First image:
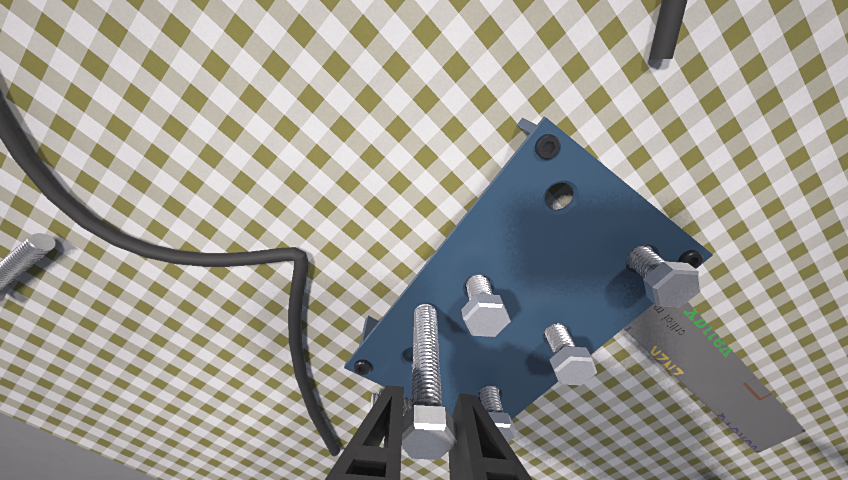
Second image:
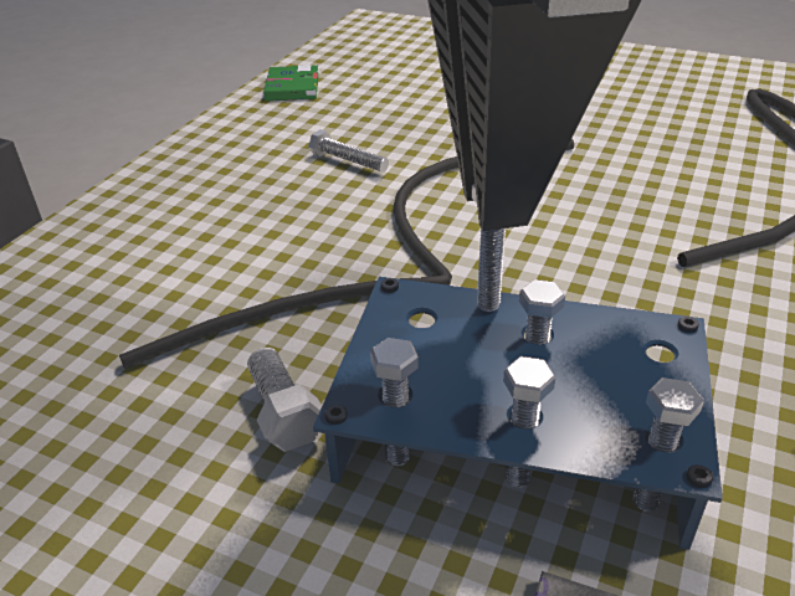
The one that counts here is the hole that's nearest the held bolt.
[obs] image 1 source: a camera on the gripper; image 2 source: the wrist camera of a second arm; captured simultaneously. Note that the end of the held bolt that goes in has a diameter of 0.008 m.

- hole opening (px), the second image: [421, 317]
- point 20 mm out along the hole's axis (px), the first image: [413, 402]
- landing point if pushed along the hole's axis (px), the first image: [425, 309]
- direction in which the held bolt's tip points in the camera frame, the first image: [-0.01, -0.45, 0.89]
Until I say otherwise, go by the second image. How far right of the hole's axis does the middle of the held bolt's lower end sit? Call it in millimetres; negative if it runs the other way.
22.5
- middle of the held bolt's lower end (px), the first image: [425, 312]
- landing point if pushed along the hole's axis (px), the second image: [487, 308]
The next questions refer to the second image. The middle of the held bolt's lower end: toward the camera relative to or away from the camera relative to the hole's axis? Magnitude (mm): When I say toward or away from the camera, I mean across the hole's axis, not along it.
6.0 mm away
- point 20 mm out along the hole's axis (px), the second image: [421, 270]
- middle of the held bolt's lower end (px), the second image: [488, 304]
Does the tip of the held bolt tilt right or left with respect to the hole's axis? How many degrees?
0.0 degrees
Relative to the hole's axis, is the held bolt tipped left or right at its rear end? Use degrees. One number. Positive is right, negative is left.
0.0
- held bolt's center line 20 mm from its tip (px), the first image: [426, 355]
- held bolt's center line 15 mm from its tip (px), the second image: [490, 269]
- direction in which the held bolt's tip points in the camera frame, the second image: [0.02, 0.78, 0.62]
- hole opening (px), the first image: [414, 357]
